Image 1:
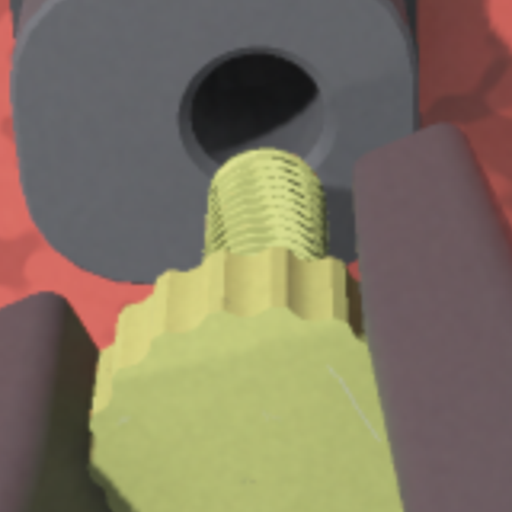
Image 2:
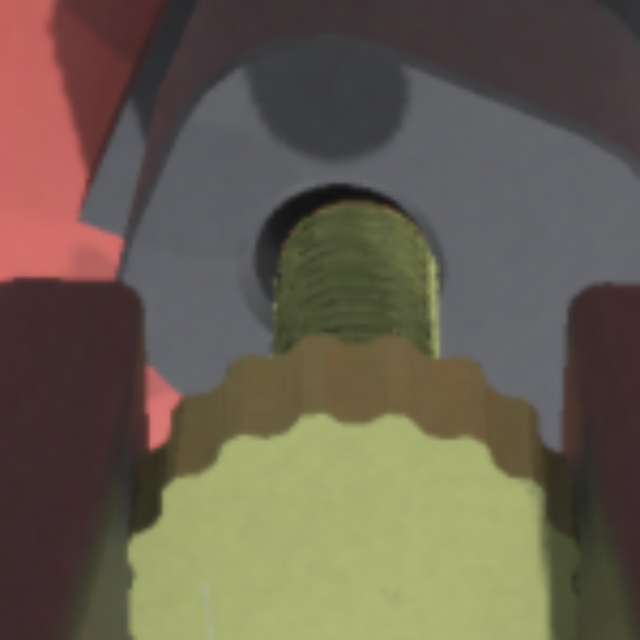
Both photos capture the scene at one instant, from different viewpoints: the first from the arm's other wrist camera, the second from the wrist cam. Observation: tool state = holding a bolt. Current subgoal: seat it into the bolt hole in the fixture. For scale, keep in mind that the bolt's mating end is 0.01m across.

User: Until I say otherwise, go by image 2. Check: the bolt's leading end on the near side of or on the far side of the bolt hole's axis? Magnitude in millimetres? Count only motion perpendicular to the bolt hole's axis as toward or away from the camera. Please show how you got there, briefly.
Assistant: Image 2: tip at (356, 268), bolt hole at (340, 269)
Image 1: tip at (266, 199), bolt hole at (258, 120)
Let g be the gap along the axis, d the offset away from image 2's camera, and s the offset to the right in image 2
s ≈ 1.0 mm
In image 2 it looks -0.1 mm out along the axis: 0.49 g + 0.87 d = -0.1
In image 1 it looks 6.5 mm out along the axis: 0.42 g - 0.86 d + 0.3 s = 6.5
Solving: g = 6.7 mm, d = -3.9 mm
Answer: Near side, 3.9 mm
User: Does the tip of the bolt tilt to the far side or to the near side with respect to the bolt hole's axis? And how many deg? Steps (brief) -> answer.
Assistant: If it were straight, the bolt would be seen about 29° from end-on
It's seen about 29° from end-on
Its rear end leans 29 - 29 = 0°
Answer: 0°
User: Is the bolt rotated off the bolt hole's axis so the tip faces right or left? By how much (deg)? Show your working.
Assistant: Tip at (356, 268)
30 mm back along its center line: (353, 539)
If it were straight, that would be at (332, 545)
The difference has a component of 20.9 px right
At about 18.91 px/mm, that's 20.9 / 18.91 = 1.1 mm
Its rear end leans asin(1.1 / 30) = 2° that way, so its tip points left
Answer: Left, 2°
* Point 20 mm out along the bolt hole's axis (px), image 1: (263, 229)
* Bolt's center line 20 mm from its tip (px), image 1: (265, 327)
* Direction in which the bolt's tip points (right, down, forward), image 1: [0.00, -0.49, 0.87]
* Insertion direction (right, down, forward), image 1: [-0.03, -0.46, 0.89]
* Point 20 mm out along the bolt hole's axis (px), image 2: (324, 435)
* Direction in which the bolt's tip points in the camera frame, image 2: [0.00, -0.49, 0.87]
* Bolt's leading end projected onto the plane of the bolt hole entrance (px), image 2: (360, 217)
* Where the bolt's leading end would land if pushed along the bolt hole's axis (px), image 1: (264, 163)
